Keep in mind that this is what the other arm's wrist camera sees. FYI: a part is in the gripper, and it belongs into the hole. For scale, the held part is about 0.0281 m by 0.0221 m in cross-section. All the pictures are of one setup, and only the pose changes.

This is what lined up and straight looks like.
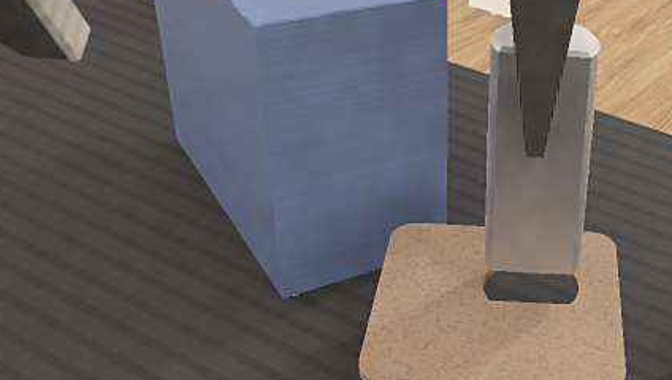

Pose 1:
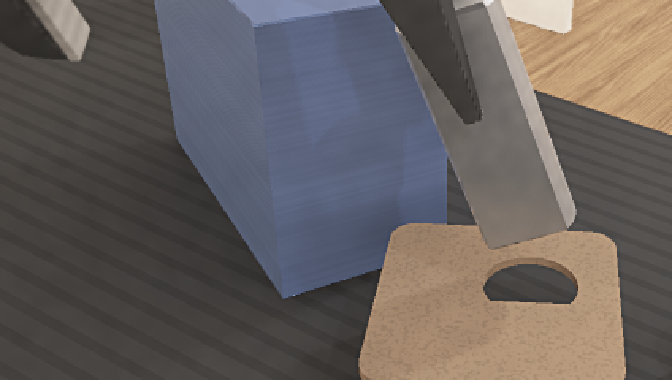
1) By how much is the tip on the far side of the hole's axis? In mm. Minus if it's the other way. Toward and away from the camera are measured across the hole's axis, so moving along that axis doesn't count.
3
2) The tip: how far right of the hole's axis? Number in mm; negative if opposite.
-1
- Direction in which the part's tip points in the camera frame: [0.29, 0.83, 0.47]

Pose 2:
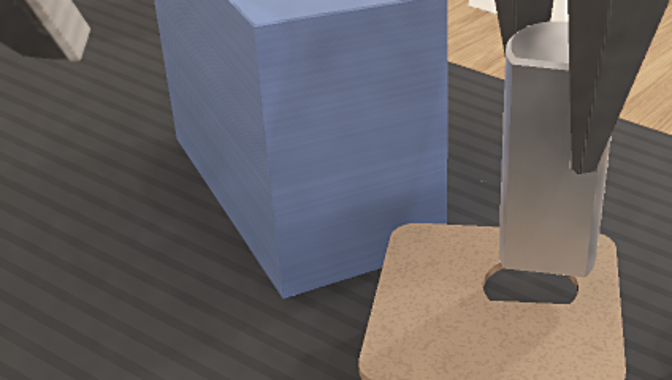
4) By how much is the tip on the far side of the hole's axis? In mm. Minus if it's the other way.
-3
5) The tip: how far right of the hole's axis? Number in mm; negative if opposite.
4
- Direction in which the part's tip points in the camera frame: [-0.08, 0.77, 0.64]

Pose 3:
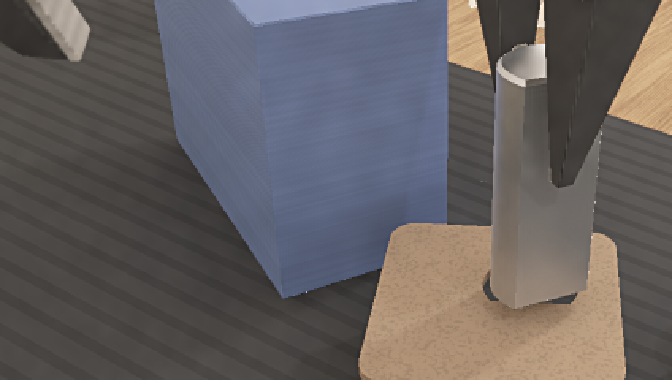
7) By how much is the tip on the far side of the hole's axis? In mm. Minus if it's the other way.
-7
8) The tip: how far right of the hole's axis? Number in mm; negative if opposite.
2
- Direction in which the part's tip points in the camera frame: [-0.07, 0.86, 0.51]

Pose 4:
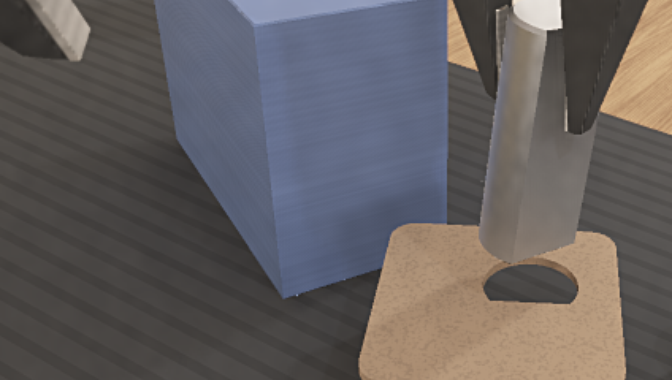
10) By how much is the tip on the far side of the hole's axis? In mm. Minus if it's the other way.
1
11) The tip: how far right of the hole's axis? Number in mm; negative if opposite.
-2
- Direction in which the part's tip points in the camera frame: [-0.17, 0.85, 0.49]

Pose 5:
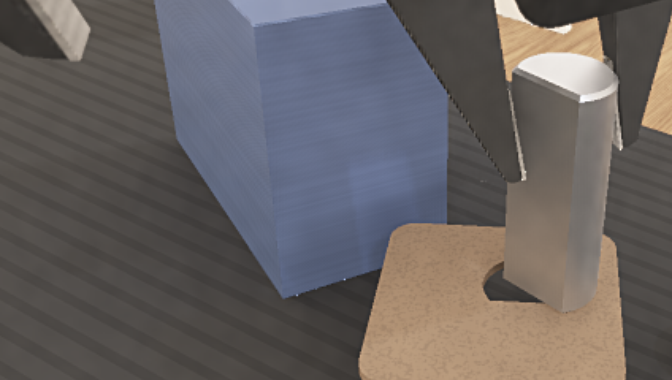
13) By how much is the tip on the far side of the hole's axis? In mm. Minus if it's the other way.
0
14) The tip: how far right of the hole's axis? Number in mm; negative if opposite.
6
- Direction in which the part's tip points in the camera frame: [-0.08, 0.84, 0.53]

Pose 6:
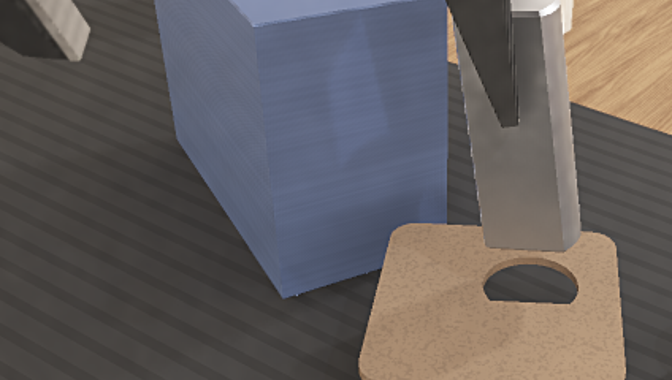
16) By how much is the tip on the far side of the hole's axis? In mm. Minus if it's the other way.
0
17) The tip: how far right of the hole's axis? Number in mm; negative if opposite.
0
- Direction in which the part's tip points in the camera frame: [0.08, 0.88, 0.46]

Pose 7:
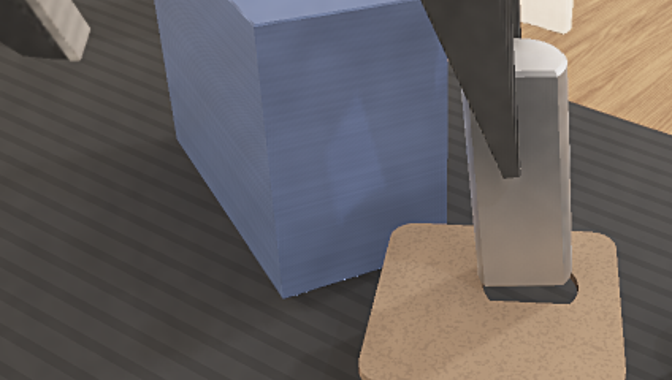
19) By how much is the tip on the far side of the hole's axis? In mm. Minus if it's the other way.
3
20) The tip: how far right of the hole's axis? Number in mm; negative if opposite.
-2
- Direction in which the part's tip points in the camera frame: [0.01, 0.83, 0.55]
